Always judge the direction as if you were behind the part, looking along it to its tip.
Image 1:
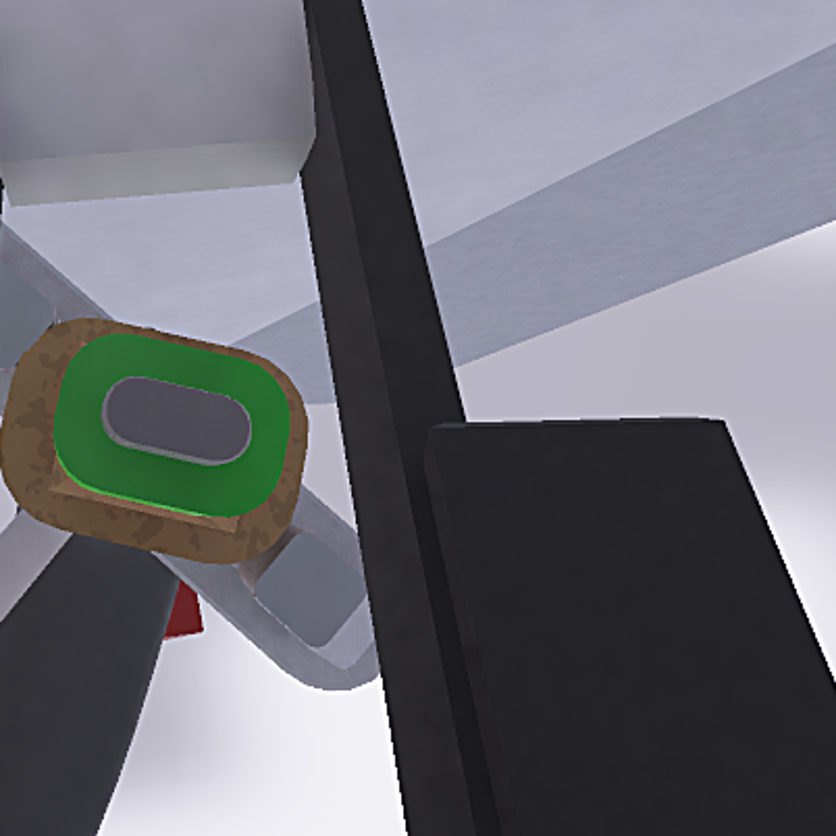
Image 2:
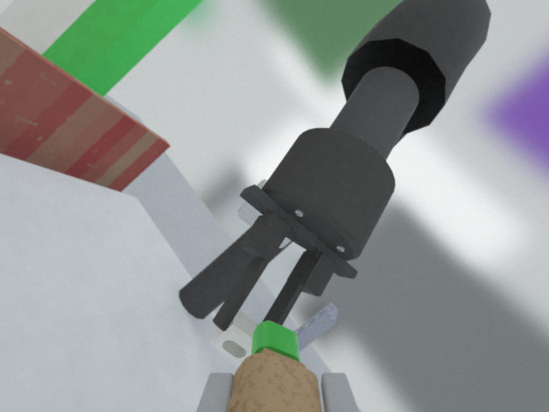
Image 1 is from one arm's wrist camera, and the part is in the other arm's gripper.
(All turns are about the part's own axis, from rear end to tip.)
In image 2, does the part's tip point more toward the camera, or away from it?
Away
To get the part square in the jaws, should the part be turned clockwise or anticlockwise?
Anticlockwise
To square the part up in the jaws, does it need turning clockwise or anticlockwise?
Anticlockwise
